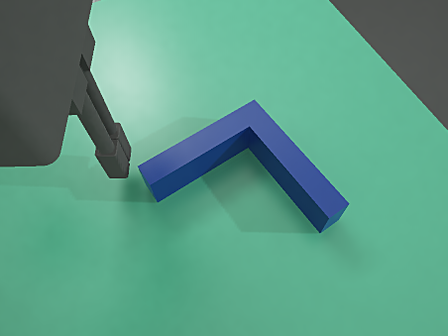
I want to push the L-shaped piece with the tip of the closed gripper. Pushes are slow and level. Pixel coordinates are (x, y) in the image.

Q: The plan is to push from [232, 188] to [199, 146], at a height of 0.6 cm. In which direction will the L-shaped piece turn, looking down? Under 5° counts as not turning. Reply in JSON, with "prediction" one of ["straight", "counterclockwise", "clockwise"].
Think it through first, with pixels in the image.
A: In the image, it goes mostly up.
The center of mass is at [246, 160]. Projected to the push's height, it's at [246, 166].
The push's line passes left of the center of mass.
Pushing up, left of the center of mass, turns it clockwise.
Answer: {"prediction": "clockwise"}
